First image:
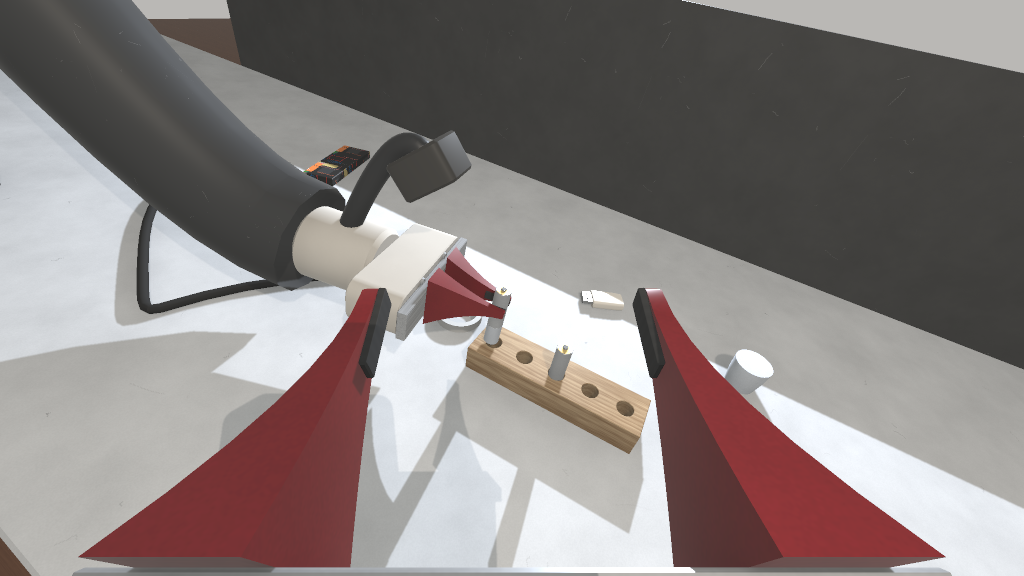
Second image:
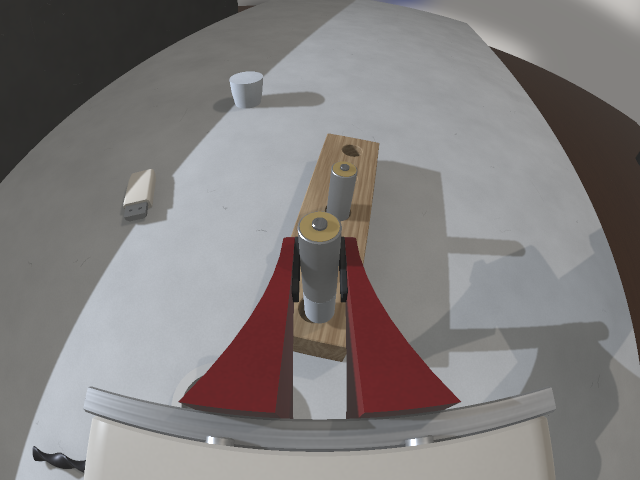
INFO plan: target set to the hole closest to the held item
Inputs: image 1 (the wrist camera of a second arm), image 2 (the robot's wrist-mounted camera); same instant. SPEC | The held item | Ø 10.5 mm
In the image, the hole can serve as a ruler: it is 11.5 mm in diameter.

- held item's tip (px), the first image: (490, 339)
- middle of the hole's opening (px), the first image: (493, 341)
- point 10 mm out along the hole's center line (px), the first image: (495, 331)
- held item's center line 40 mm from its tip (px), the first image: (502, 295)
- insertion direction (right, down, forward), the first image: [-0.16, 0.77, 0.62]
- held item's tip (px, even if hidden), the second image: (319, 310)
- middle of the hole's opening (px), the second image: (314, 308)
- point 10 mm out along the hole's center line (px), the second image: (316, 295)
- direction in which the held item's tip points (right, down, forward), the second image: [0.00, 0.65, 0.76]
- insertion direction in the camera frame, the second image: [-0.06, 0.61, 0.79]
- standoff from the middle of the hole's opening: 0.0029 m
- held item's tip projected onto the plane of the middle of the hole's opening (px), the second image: (319, 313)
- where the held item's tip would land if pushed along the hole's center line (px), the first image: (490, 342)
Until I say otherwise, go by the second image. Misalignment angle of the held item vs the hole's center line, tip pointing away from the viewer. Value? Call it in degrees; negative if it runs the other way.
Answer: -2
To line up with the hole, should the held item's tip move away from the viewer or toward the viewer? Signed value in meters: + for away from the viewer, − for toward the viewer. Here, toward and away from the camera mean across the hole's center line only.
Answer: +0.0019
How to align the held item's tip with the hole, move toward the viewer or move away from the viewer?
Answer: away
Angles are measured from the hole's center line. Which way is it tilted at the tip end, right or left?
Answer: right
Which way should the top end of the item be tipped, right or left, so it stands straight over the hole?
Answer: It should be tipped right.
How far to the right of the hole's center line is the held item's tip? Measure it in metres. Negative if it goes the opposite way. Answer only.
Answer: +0.0019
